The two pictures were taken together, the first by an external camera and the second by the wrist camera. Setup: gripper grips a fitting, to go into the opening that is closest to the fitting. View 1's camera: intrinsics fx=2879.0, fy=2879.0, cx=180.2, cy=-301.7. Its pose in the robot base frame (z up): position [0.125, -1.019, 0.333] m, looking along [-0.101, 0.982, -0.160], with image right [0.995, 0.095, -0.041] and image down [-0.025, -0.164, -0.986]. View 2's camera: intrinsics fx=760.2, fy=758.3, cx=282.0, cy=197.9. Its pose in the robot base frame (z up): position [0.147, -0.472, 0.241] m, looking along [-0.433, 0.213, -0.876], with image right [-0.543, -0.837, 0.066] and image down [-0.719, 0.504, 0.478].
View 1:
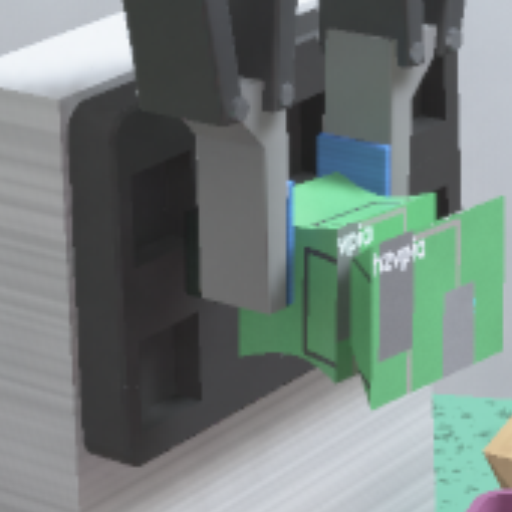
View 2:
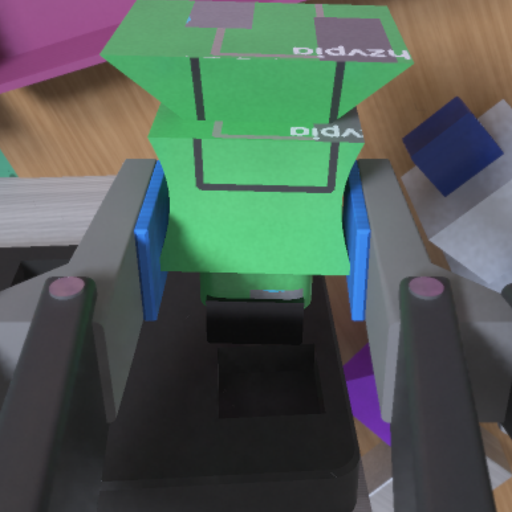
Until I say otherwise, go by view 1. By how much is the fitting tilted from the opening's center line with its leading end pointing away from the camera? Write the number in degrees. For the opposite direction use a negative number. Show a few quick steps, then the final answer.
If it were straight, the fitting would be seen about 54° from end-on
It's seen about 53° from end-on
Its back end leans 54 - 53 = 1° closer to the camera, so its leading end points farther from the camera
So: +1

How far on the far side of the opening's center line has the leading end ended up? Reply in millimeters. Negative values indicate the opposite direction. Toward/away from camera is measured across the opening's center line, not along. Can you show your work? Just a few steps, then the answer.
View 1: leading end at (211, 242), opening at (163, 208)
View 2: leading end at (255, 316), opening at (268, 378)
Let g be the gap along the axis, d the offset away from view 1's camera, and s the offset downward in view 1
s ≈ 4.7 mm
In view 1 it looks 11.8 mm out along the axis: 0.8 g + 0.6 d = 11.8
In view 2 it looks -2.5 mm across the axis (right is positive): -0.93 d + 0.38 s = -2.5
Solving: g = 11.3 mm, d = 4.6 mm
So: +4.6
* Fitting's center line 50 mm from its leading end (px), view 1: (398, 289)
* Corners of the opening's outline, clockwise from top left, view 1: (130, 175), (191, 149), (195, 240), (134, 269)
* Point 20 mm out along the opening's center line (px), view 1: (235, 225)
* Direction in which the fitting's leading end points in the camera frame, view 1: [-0.76, -0.07, 0.64]
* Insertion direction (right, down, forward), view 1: [-0.78, -0.07, 0.62]
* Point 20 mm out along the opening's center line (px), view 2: (267, 300)
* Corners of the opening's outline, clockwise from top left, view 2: (217, 347), (314, 343), (325, 413), (216, 418)
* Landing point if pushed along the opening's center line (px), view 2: (256, 359)
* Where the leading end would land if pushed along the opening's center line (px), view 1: (170, 232)

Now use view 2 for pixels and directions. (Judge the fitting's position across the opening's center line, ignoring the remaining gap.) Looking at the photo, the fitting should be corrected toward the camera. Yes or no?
Yes

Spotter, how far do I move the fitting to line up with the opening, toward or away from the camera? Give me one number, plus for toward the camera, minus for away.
+6.1 mm
